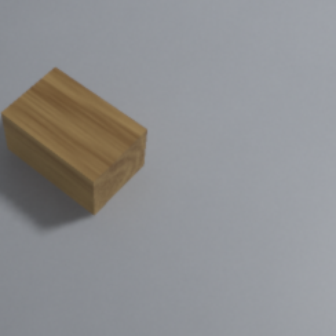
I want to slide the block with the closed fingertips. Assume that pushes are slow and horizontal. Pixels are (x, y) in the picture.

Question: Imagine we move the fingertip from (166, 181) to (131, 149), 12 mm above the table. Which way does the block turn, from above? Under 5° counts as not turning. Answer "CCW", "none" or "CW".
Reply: CCW
